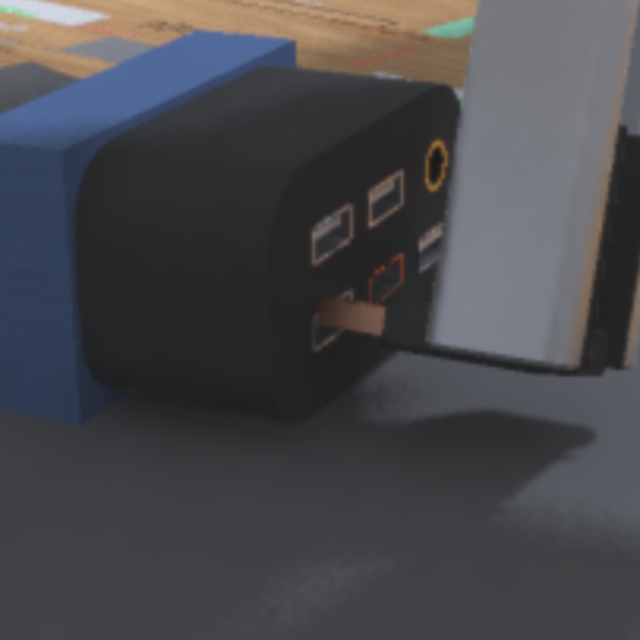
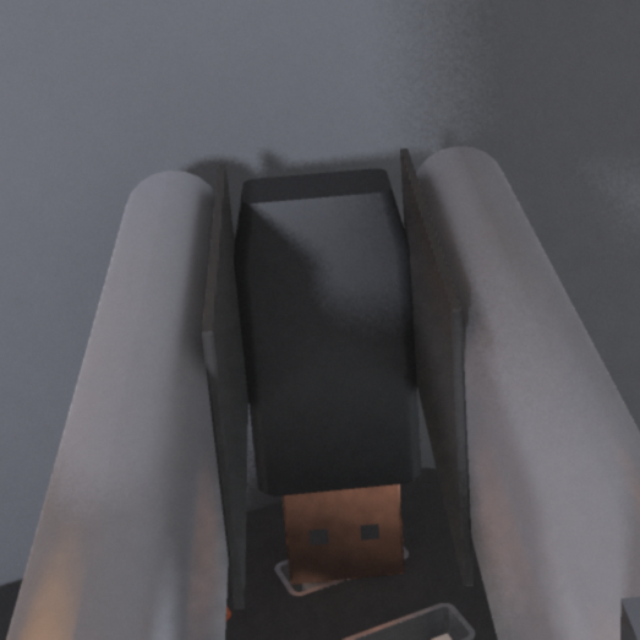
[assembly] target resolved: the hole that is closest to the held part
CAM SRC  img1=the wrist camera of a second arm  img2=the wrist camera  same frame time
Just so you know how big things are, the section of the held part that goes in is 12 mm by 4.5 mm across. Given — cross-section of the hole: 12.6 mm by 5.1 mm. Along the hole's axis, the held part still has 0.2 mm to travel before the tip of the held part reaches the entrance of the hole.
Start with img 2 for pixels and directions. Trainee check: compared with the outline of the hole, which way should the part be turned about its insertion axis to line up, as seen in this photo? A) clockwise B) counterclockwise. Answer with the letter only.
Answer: B
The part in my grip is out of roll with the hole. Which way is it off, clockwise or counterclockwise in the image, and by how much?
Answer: Clockwise, by 20.7°.
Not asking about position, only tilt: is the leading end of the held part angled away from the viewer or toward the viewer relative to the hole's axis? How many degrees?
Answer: 0.0 deg
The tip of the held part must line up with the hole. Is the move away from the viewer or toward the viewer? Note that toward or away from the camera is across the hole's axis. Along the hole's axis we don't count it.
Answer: Away
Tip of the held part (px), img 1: (333, 312)
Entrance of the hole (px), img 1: (333, 320)
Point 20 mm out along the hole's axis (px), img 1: (449, 339)
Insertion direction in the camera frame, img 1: [-0.88, -0.18, 0.44]
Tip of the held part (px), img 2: (346, 567)
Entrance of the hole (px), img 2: (342, 561)
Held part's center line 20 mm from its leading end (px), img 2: (333, 400)
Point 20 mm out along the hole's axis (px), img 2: (328, 396)
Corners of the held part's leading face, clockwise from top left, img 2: (289, 559), (401, 548), (405, 575), (290, 586)
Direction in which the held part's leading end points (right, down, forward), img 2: [0.06, 0.94, 0.34]
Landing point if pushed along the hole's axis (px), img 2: (346, 568)
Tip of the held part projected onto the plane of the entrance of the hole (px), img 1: (333, 311)
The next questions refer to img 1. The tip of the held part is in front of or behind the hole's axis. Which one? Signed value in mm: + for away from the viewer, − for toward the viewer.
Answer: -0.5
